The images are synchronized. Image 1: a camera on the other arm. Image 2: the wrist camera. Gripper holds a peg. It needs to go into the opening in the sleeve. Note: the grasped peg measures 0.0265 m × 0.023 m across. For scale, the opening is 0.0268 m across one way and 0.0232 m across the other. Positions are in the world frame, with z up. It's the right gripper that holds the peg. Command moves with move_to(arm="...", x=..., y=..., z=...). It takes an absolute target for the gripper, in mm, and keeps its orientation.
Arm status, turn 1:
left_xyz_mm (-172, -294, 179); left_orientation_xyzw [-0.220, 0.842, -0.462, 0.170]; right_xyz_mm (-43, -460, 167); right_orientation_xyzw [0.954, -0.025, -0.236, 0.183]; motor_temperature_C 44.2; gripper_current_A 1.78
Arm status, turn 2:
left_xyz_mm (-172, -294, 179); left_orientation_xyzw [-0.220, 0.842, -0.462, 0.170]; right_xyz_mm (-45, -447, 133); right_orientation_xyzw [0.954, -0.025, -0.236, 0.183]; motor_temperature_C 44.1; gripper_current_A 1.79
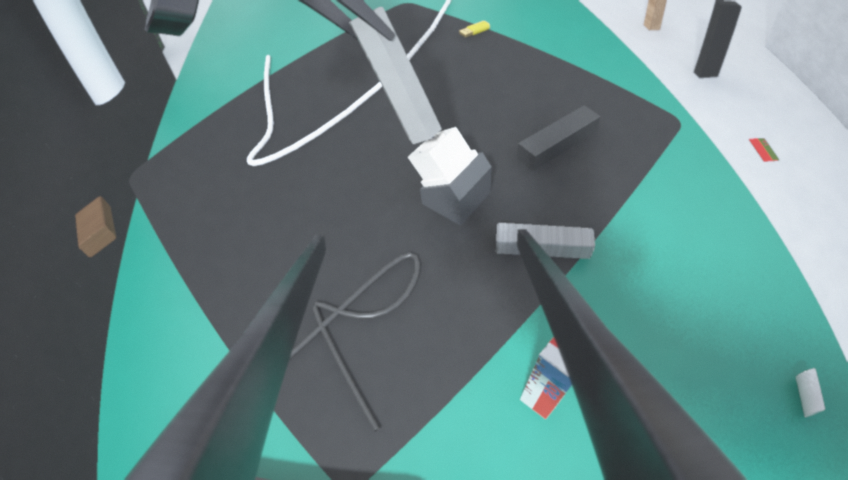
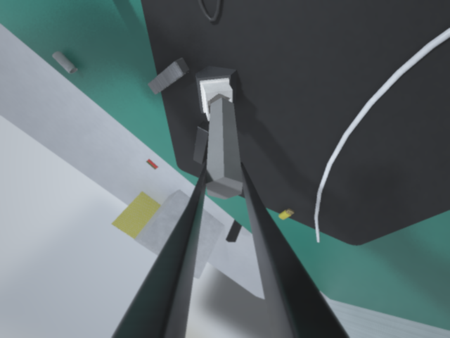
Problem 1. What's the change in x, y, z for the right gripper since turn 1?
(-2, 13, -34)

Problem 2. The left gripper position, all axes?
(-172, -294, 179)
